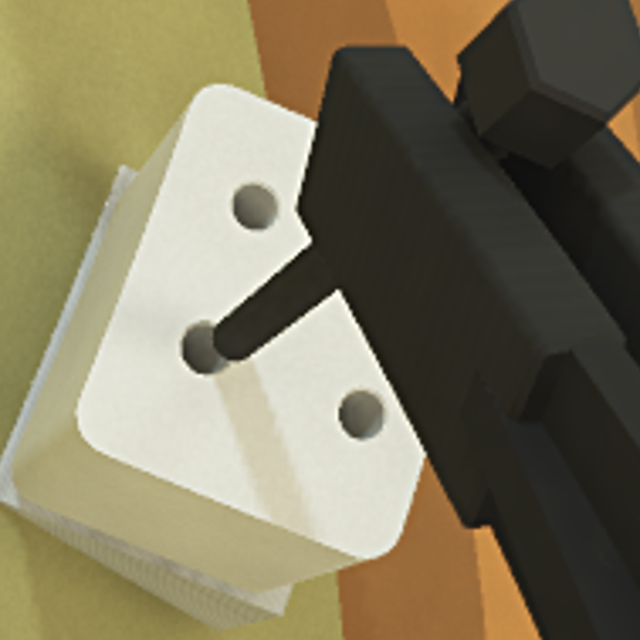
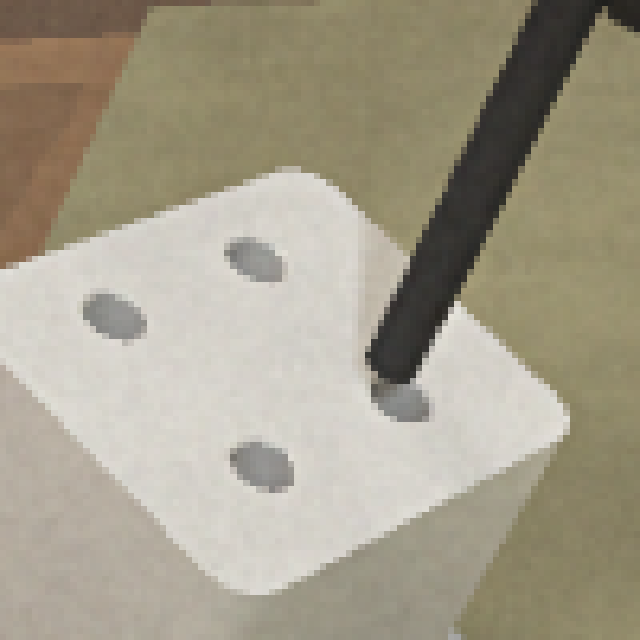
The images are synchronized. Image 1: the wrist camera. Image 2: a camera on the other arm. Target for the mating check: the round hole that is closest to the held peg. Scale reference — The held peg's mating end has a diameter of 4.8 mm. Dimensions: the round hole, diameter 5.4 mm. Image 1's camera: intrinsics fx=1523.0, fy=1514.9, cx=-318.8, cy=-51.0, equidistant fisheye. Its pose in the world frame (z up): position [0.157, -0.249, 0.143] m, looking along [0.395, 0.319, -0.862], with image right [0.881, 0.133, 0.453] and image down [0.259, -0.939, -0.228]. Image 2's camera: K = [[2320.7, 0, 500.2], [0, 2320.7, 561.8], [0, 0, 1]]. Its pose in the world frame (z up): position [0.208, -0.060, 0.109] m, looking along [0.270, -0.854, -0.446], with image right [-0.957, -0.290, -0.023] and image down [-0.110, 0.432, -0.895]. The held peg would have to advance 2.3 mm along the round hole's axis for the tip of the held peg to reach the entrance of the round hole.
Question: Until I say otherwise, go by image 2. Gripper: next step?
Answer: Shift the held peg 2.0 mm right. Then push it straight in.
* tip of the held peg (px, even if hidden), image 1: (232, 340)
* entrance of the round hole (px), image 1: (206, 348)
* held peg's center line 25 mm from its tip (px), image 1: (326, 264)
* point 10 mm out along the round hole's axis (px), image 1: (239, 322)
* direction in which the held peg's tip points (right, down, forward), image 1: [0.00, 0.49, 0.87]
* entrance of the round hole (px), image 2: (401, 397)
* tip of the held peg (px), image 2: (389, 369)
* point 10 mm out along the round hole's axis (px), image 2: (443, 314)
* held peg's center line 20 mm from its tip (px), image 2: (475, 193)
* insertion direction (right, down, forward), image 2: [-0.38, 0.64, 0.67]
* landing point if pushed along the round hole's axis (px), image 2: (379, 387)
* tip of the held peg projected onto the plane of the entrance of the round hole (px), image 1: (225, 346)
